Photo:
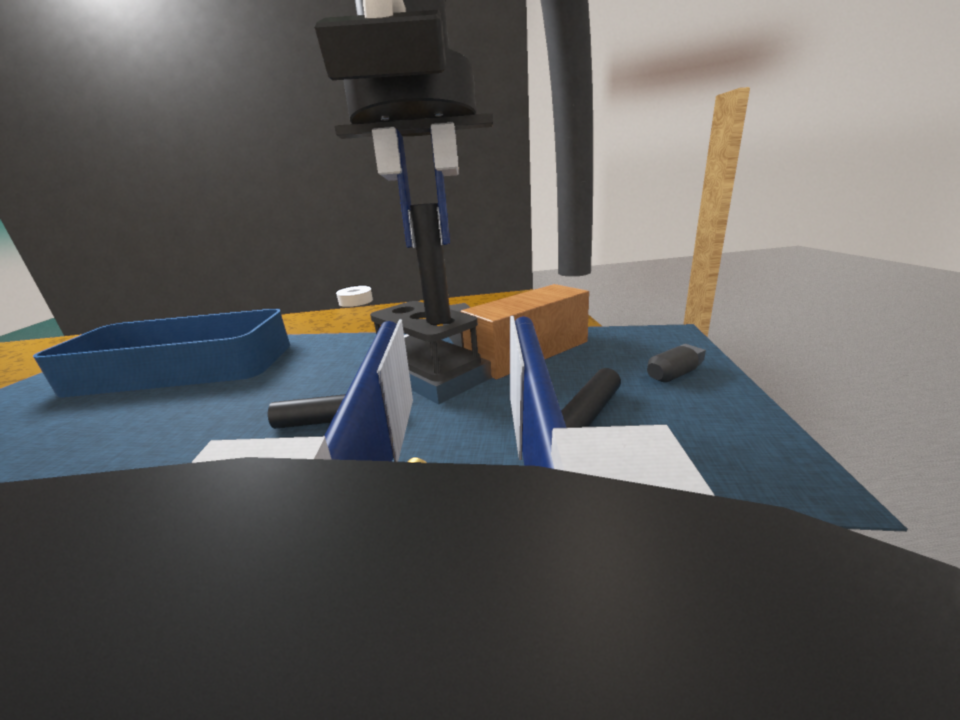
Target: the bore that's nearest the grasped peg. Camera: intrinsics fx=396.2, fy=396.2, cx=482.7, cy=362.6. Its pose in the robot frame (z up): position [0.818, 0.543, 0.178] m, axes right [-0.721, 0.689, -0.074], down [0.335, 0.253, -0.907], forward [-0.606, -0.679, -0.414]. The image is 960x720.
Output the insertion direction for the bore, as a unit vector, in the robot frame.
[0.00, 0.00, -1.00]
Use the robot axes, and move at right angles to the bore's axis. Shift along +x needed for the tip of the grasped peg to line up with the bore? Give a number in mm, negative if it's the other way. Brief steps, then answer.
Move right ≈ 2.6 mm, along [-0.81, 0.59, 0.00]
Move farther from the camera ≈ 0.5 mm, along [-0.59, -0.81, 0.00]
x: 2.6 × -0.81 + 0.5 × -0.59 = -2.4 mm
Answer: -2.4
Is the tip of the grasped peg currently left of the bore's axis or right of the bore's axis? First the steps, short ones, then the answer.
Leading end at [438, 319], bore at [442, 321]
Gap along the axis ≈ 1.8 mm
Pushed straight in, it lands at [438, 322]
Its miss has a component of 3.2 px left
Scale that way ≈ 1.27 px/mm
Offset = 3.2 / 1.27 = 2.5 mm
Answer: left
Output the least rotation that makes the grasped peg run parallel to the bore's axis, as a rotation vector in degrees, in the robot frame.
[0, 0, 0]
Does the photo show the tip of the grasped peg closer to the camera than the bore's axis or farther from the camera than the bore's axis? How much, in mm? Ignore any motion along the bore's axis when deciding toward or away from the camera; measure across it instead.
Unclear from this view: somewhere between 6.0 mm closer and 5.0 mm farther. I'd look again from closer, or from another side.
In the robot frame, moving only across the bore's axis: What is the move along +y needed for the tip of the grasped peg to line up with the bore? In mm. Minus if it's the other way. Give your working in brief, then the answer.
Move right ≈ 2.6 mm, along [-0.81, 0.59, 0.00]
Move farther from the camera ≈ 0.5 mm, along [-0.59, -0.81, 0.00]
y: 2.6 × 0.59 + 0.5 × -0.81 = 1.1 mm
Answer: 1.1
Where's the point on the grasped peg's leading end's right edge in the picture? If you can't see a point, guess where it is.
[450, 318]
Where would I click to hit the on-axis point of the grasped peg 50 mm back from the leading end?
[430, 255]
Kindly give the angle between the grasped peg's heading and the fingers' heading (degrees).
7°
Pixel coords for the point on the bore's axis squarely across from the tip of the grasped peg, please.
[441, 319]
